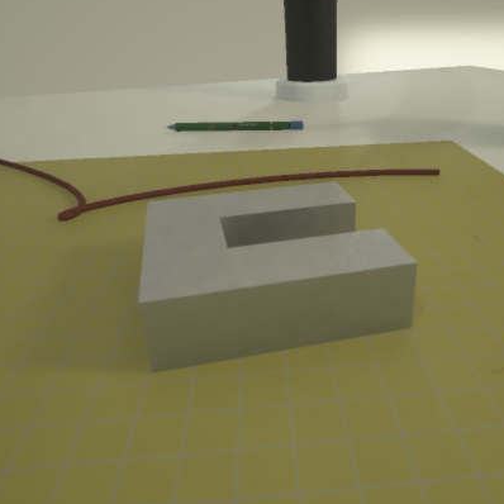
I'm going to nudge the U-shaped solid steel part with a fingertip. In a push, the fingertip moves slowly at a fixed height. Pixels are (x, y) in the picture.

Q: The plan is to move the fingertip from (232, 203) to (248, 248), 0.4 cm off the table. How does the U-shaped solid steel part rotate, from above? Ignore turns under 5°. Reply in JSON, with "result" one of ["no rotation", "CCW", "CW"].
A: {"result": "no rotation"}
